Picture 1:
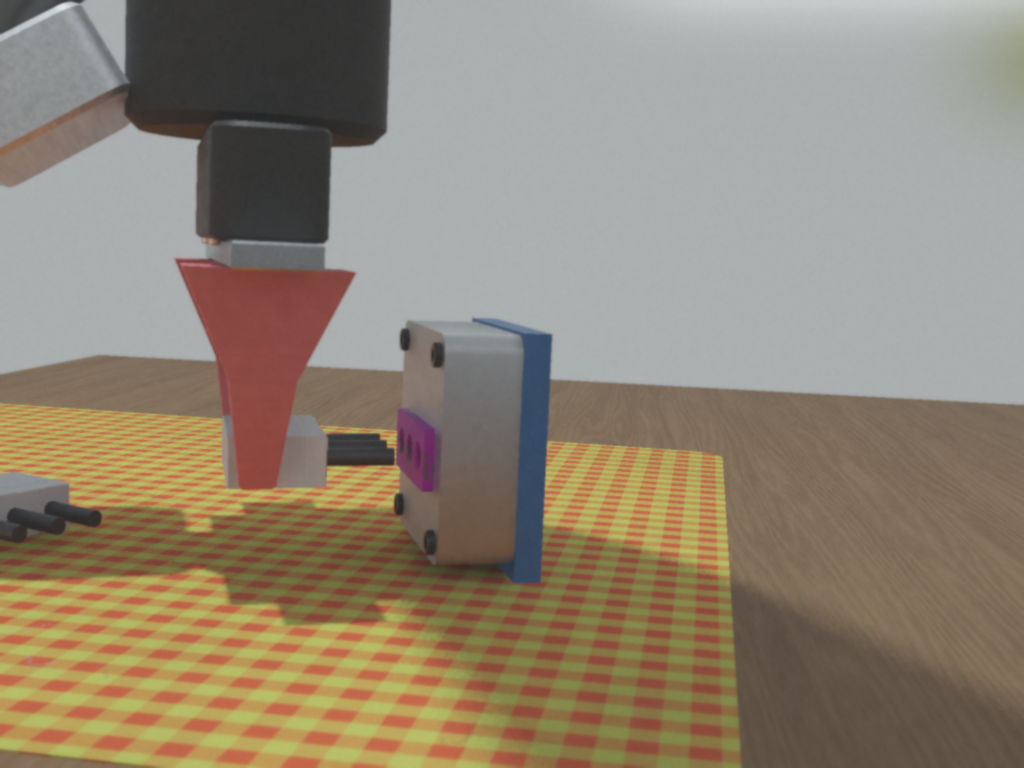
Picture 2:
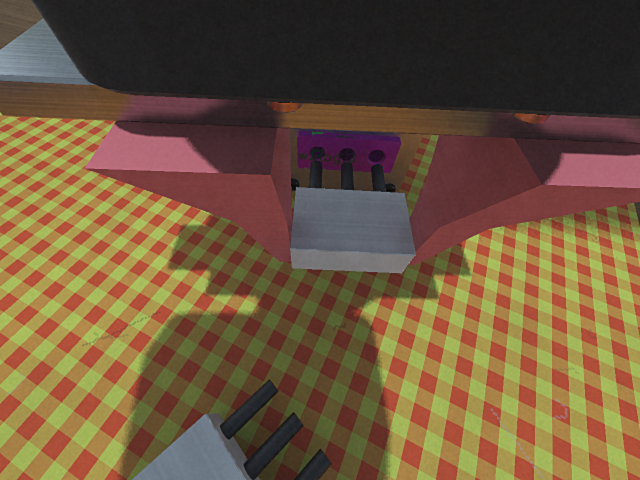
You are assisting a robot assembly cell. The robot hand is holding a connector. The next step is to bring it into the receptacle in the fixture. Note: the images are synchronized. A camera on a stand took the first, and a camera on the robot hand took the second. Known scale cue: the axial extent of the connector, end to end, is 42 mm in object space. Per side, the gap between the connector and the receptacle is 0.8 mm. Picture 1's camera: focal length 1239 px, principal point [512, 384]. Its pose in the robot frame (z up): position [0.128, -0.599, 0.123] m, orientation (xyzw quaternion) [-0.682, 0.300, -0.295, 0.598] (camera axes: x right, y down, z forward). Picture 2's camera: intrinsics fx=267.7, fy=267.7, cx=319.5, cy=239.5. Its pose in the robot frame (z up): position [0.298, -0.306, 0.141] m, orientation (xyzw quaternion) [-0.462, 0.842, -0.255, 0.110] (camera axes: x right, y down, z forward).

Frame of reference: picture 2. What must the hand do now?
It's lined up and straight, so push it straight in.
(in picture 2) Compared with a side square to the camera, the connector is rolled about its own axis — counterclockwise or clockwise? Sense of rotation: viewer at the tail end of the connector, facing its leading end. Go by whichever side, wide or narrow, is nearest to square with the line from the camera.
clockwise
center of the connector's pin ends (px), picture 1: [386, 448]
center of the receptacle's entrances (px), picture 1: [409, 448]
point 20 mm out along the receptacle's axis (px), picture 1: [334, 447]
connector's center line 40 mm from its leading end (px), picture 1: [233, 450]
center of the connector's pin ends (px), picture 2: [346, 166]
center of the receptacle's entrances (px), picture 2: [346, 155]
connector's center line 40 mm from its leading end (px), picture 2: [350, 256]
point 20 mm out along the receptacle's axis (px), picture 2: [348, 192]
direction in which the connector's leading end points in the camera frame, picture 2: [0.03, -0.85, 0.52]
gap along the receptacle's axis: 0.6 cm
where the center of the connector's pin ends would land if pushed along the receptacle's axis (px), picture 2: [346, 156]
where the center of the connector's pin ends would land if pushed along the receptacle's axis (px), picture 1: [409, 448]
